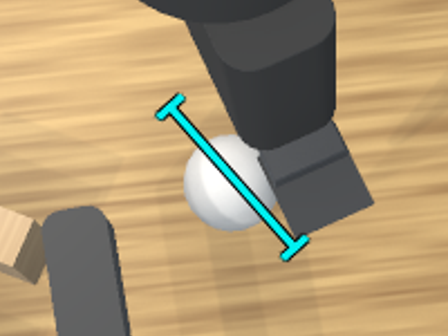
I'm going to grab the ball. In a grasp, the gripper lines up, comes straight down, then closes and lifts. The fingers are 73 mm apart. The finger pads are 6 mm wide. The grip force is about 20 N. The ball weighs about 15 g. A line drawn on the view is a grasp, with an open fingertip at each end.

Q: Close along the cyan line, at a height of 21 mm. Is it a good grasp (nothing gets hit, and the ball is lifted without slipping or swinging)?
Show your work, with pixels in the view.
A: Open fingertips: [170, 107] and [294, 247]
Way in: clear.
The fingers overlap it by 15 mm from their tips.
Width at the pads: 34 mm
Once gripped, the pads press on it about 10° from head-on.
Weight: about 15 g
Center of mass: [231, 183], 1 mm horizontally from the middle of where it's gripped
The pads can hold that.
Answer: Yes.
